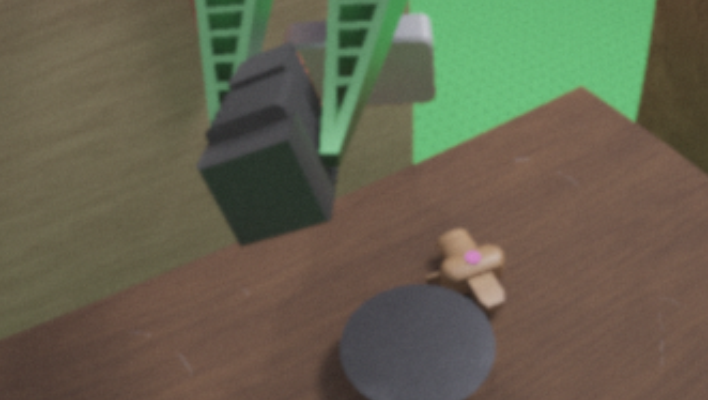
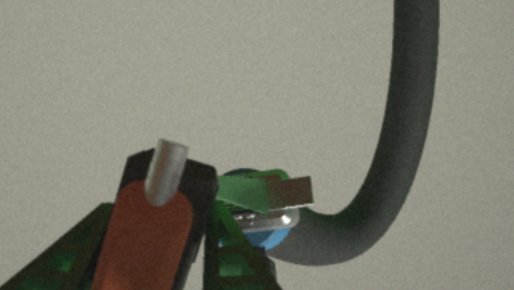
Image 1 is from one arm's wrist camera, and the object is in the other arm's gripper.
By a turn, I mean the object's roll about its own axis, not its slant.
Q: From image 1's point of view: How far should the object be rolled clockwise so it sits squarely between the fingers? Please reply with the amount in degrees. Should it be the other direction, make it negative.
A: 18.6
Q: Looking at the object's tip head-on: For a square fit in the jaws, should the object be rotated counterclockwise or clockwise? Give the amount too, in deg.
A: 18.6° clockwise
